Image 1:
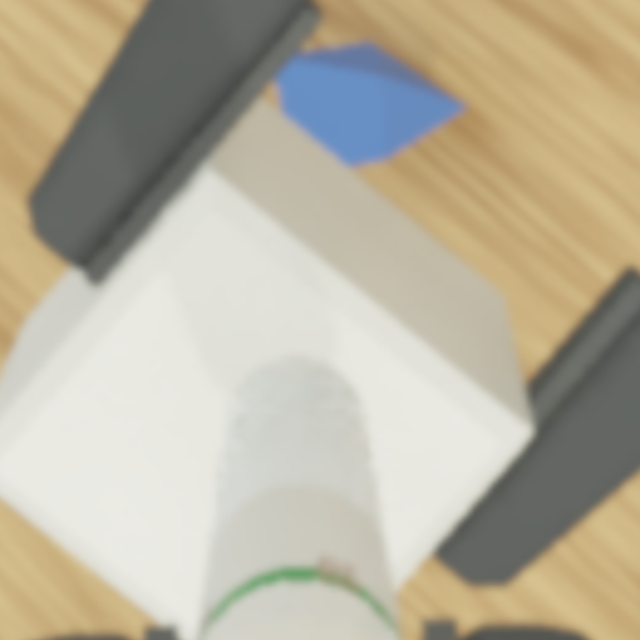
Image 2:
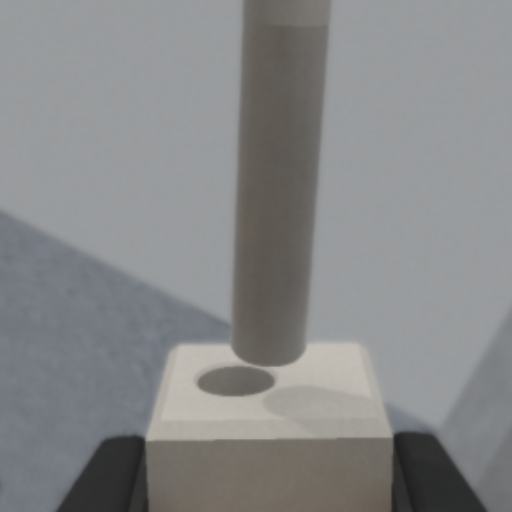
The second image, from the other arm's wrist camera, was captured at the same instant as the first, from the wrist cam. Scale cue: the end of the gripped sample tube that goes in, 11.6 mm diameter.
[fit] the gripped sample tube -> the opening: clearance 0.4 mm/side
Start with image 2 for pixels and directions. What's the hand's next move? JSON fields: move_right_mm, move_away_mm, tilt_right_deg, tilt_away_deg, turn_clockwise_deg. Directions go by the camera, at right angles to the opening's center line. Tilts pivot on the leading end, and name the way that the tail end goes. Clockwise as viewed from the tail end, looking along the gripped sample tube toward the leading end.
{"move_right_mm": -5.0, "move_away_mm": 6.8, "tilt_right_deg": -3, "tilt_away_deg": 6, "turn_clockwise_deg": 0}
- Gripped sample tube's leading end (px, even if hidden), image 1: (295,426)
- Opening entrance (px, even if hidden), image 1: (294,495)
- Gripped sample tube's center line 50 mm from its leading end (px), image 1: (297,581)
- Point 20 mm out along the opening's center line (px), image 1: (288,582)
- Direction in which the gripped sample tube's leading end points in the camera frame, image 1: [-0.04, -0.03, 1.00]
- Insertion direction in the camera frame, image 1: [-0.01, -0.15, 0.99]
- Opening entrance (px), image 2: (236,378)
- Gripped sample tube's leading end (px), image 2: (268,349)
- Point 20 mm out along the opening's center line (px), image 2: (233,258)
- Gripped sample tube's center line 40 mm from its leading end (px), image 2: (282,86)
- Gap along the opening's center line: 7.6 mm
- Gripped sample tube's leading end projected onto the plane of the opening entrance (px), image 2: (268,395)
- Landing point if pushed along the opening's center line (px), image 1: (297,398)

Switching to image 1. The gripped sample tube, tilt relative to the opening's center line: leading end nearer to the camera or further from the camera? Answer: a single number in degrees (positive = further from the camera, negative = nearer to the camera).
+7

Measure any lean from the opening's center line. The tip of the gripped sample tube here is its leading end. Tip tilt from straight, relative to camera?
7° away from the camera.
